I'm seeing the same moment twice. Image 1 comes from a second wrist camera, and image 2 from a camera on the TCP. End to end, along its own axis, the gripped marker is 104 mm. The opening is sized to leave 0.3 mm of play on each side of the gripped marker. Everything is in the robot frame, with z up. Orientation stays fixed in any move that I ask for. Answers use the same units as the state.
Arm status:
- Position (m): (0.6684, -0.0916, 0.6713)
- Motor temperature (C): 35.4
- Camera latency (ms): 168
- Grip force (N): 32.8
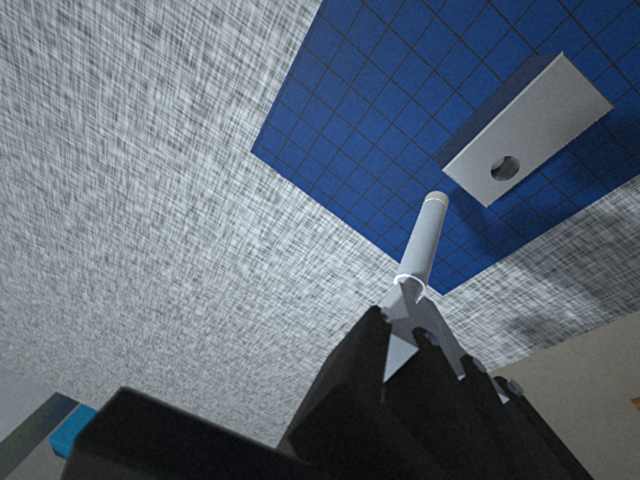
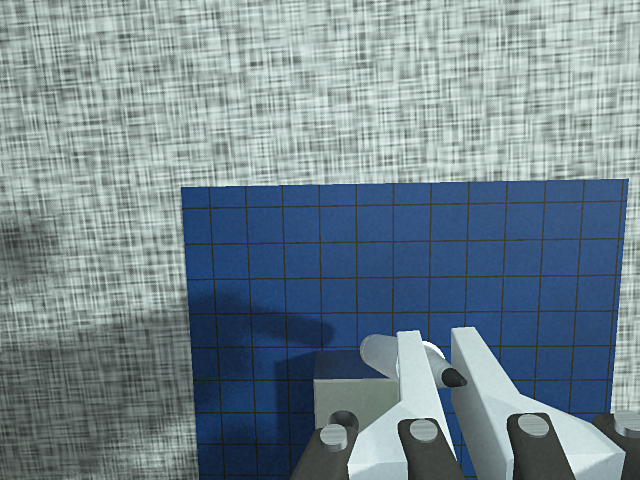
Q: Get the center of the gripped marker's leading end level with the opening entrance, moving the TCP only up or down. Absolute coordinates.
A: (0.6684, -0.0916, 0.6691)
